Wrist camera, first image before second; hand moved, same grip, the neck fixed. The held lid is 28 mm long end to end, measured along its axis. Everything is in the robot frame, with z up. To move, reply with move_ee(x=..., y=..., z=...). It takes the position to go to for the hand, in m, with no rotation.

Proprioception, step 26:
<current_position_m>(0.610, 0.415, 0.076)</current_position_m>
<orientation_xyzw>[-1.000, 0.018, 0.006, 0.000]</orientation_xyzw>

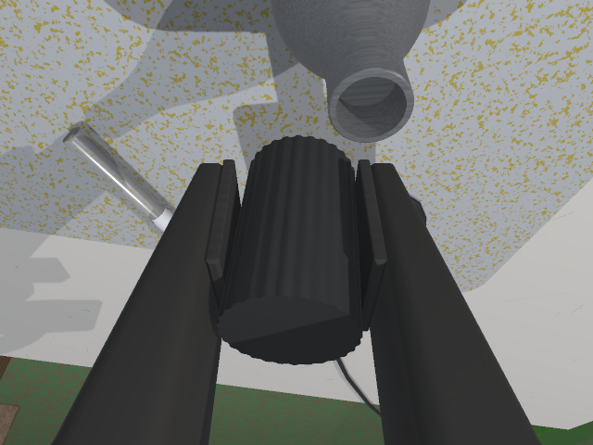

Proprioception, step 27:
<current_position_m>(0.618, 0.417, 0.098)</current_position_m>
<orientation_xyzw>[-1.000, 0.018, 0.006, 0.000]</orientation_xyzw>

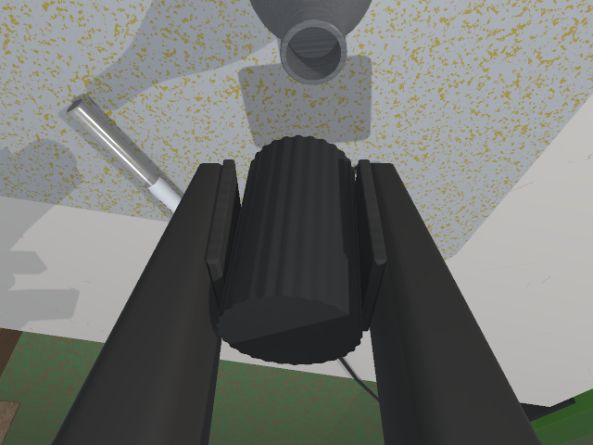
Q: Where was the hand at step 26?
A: (0.610, 0.415, 0.076)
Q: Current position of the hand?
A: (0.618, 0.417, 0.098)
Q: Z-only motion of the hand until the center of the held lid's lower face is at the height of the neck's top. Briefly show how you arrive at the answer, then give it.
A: Now at (0.618, 0.417, 0.098)
Move by (0.000, 0.000, -0.024)
x: 0.618 + 0.000 = 0.618
y: 0.417 + 0.000 = 0.417
z: 0.098 - 0.024 = 0.074
Answer: move_ee(x=0.618, y=0.417, z=0.074)
